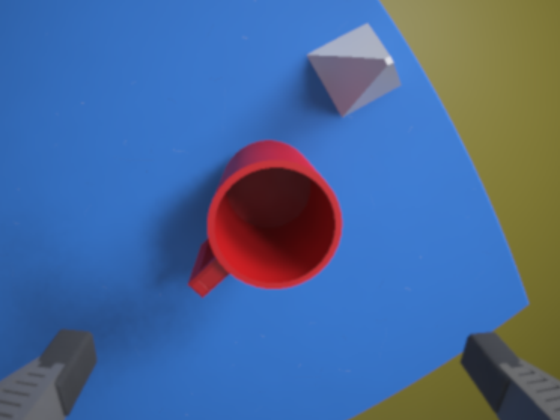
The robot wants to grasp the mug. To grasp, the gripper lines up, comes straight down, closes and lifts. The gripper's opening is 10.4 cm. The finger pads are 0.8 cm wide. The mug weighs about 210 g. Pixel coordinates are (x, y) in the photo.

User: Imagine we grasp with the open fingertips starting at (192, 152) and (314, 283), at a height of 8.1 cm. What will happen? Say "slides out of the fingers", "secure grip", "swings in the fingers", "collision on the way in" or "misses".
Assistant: secure grip
